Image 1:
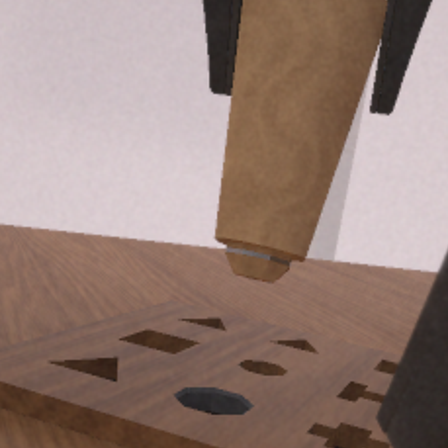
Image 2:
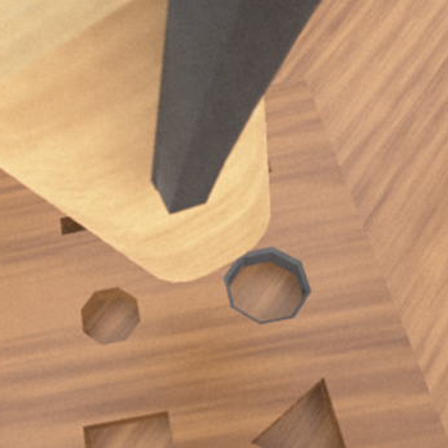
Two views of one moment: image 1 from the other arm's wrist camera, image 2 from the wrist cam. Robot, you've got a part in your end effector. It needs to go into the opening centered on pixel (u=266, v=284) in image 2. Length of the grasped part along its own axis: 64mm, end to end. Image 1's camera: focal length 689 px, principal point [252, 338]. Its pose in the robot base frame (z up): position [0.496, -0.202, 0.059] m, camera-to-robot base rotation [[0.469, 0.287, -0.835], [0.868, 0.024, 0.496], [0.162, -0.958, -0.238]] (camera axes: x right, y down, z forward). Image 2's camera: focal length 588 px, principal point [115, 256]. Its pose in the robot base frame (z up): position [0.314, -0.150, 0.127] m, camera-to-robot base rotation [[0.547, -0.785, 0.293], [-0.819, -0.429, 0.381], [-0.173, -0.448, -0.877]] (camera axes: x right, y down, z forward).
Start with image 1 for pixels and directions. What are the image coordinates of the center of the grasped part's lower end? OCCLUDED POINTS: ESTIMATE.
[253, 278]
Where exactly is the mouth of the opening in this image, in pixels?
[213, 400]
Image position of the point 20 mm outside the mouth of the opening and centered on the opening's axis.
[227, 315]
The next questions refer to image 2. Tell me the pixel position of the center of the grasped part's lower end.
[205, 232]
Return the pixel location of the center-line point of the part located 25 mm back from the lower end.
[162, 158]
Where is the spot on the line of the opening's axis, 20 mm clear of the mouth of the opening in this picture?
[272, 241]
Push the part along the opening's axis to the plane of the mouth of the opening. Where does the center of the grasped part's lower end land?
[210, 293]
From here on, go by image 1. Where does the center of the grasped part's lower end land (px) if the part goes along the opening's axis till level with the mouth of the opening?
[235, 388]
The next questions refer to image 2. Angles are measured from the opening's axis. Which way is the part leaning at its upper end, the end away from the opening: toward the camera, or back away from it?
Toward the camera
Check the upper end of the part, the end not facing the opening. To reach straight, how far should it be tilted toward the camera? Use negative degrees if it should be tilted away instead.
-3.3°
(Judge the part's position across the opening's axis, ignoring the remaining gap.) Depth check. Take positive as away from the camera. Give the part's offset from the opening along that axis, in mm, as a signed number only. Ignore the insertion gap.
-3
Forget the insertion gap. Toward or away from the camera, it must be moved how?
Away from the camera
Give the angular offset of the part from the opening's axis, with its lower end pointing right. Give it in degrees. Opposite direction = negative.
11.5
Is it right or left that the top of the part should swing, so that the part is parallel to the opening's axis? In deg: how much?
11.5° right
